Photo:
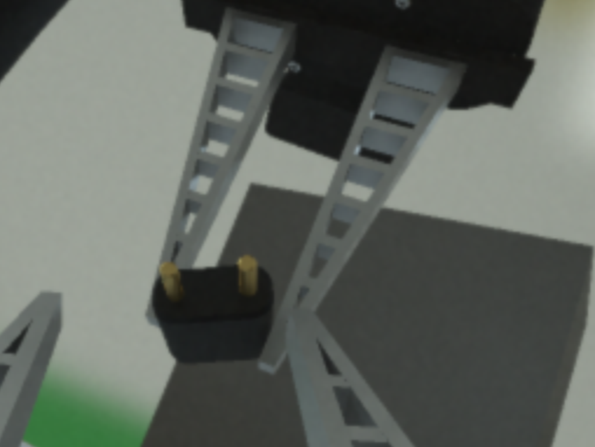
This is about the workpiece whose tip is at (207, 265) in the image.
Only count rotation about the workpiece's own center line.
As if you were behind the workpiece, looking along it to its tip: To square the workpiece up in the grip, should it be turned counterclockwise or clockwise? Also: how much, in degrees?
counterclockwise, 27 degrees

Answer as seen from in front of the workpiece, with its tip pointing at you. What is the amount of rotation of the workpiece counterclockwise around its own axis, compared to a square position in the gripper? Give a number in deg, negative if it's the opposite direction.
+27
